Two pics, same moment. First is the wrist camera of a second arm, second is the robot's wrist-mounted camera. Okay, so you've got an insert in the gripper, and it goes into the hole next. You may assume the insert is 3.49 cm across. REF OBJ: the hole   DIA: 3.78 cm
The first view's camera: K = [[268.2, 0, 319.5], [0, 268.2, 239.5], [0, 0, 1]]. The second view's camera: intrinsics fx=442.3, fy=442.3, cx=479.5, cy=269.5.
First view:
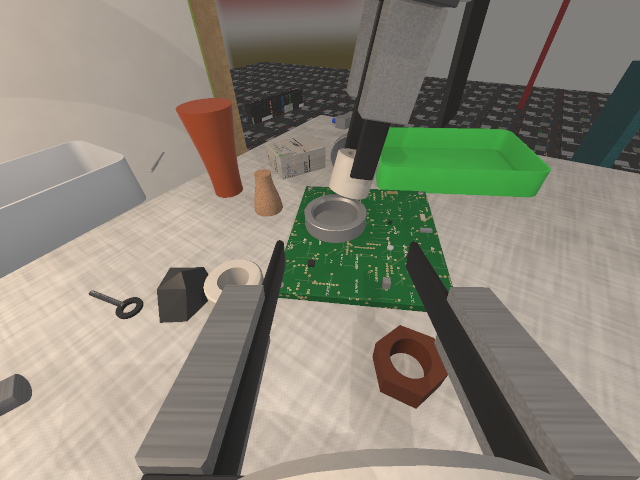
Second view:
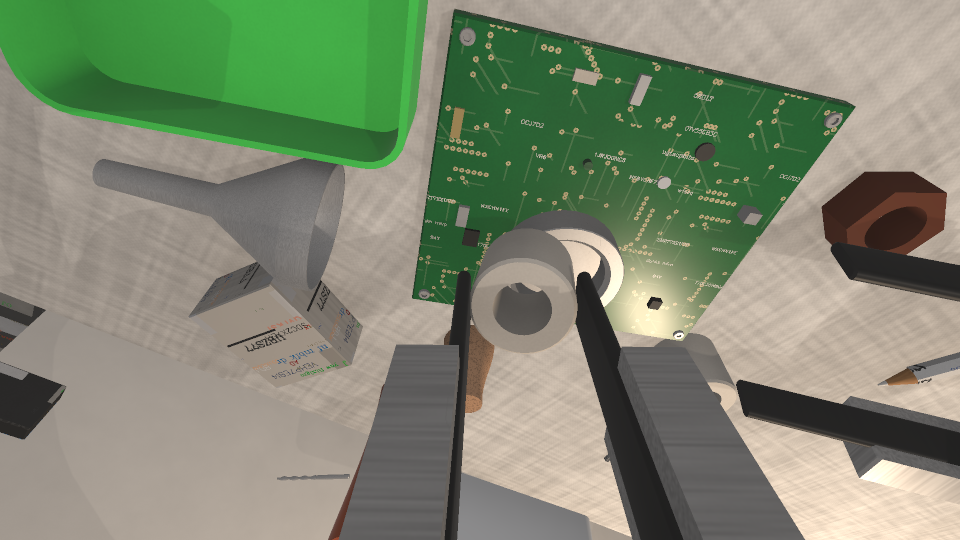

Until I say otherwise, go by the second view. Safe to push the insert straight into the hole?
Not yet. Swing the insert's rear end 4.2° right and 17.1° away from the camera, pivoting on its leading end. Move the insert 12.5 mm right and 15.7 mm away from the camera. Then slide it straight in.
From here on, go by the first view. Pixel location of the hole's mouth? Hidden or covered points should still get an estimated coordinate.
(335, 210)
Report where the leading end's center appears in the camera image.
(348, 189)
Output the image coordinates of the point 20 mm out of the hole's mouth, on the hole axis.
(335, 190)
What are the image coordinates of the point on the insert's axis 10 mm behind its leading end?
(351, 179)
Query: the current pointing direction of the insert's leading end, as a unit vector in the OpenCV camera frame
[-0.23, 0.81, 0.53]
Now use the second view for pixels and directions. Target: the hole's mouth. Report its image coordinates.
(560, 280)
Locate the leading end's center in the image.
(526, 271)
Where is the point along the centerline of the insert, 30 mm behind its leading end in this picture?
(522, 308)
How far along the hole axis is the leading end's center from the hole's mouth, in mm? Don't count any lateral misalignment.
10.1 mm
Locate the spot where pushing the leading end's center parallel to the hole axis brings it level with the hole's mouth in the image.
(525, 255)
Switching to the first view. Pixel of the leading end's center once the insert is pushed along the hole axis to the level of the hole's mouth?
(347, 199)
